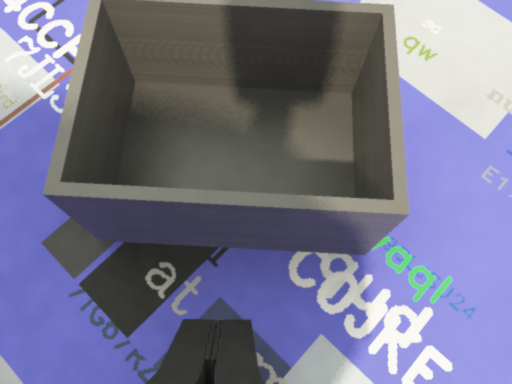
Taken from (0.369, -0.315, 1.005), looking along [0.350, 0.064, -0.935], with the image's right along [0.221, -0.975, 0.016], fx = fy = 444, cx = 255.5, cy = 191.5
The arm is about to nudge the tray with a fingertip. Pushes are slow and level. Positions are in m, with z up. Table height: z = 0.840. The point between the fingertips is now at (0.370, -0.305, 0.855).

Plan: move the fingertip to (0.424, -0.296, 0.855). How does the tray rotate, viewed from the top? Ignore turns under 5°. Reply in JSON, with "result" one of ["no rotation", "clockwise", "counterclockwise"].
{"result": "no rotation"}
